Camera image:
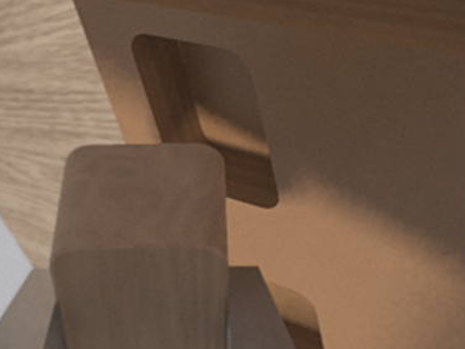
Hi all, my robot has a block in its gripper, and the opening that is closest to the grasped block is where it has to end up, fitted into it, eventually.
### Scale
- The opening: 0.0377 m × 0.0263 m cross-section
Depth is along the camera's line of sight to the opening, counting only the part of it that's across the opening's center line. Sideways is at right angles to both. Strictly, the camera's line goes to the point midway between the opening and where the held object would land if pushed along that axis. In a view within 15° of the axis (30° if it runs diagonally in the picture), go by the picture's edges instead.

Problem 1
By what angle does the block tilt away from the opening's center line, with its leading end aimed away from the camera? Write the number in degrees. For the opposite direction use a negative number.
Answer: 24

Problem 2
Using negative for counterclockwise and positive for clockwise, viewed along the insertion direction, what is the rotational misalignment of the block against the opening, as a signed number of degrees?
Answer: +12°

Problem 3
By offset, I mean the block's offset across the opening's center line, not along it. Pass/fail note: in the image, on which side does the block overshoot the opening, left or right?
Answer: Right

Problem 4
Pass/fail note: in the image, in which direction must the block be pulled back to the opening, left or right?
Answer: Left
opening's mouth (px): (206, 125)
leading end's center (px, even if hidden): (149, 225)
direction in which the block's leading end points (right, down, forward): [0.00, -0.69, 0.72]
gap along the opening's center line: 24.7 mm
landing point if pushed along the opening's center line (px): (226, 136)
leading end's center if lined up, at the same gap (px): (128, 212)
